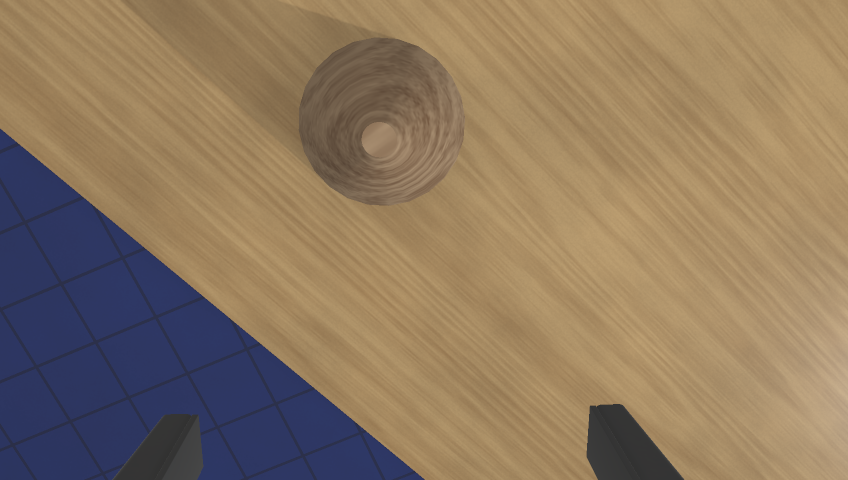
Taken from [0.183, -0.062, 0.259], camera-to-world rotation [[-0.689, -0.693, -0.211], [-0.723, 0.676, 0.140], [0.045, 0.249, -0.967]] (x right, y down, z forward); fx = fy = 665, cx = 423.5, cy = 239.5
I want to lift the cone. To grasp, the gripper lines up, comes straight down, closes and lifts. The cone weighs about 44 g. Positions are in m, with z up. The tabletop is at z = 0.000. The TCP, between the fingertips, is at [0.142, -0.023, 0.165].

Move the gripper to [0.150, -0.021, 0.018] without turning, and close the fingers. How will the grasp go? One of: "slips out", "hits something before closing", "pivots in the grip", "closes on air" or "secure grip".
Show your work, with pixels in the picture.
Open fingertips: [293, 213] and [458, 211]
Their height above the table: 0.018 m
Way in: clear.
Between the pads: nothing. They close 0.003 m to the side of it.
Answer: closes on air

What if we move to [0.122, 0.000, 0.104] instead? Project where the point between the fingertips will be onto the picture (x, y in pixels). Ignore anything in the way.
[386, 413]

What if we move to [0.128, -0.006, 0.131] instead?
[384, 440]

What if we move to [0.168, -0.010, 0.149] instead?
[244, 342]

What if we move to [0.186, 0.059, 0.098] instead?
[52, 392]

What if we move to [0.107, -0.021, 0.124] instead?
[498, 443]
